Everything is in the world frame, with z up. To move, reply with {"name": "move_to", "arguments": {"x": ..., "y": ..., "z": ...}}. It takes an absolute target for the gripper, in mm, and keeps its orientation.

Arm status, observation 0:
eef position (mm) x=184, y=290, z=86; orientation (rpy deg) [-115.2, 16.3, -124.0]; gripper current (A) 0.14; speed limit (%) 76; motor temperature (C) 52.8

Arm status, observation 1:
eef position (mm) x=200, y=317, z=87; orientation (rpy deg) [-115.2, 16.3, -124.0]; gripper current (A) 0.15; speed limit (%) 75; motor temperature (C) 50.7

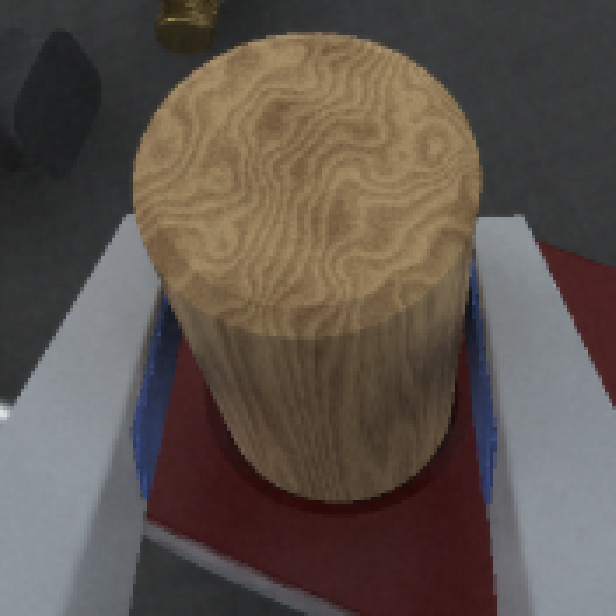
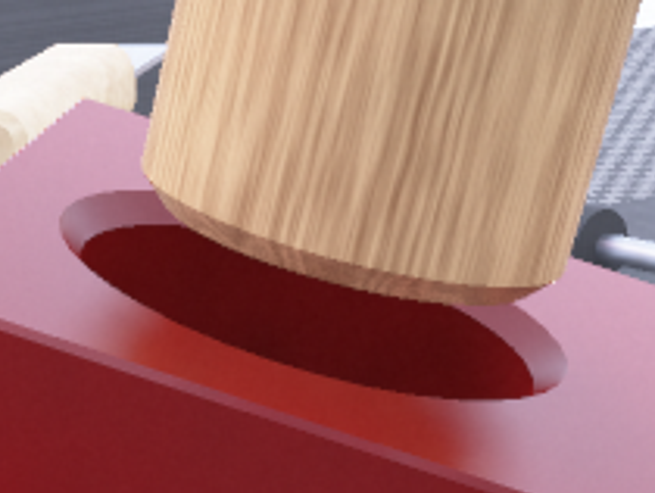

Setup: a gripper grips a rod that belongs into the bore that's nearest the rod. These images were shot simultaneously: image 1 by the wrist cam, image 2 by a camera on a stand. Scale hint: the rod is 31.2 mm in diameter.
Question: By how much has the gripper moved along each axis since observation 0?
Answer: x=16, y=27, z=1

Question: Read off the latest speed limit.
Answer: 75%

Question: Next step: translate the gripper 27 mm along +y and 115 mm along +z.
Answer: {"name": "move_to", "arguments": {"x": 200, "y": 344, "z": 202}}
